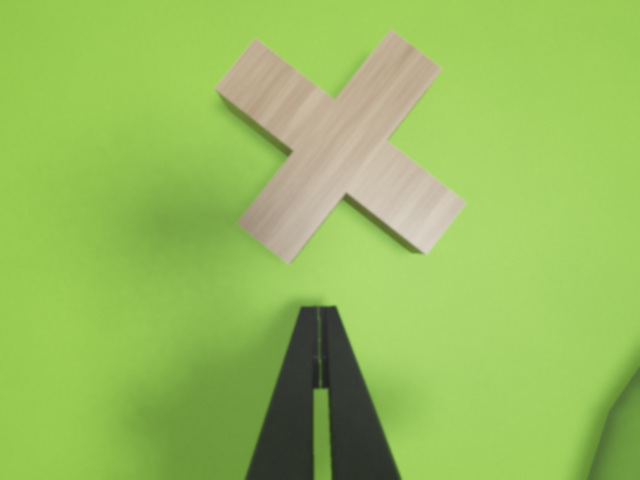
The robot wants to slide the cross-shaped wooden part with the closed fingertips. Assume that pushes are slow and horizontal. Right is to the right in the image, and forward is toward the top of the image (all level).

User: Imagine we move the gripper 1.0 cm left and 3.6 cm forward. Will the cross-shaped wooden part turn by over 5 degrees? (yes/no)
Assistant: yes
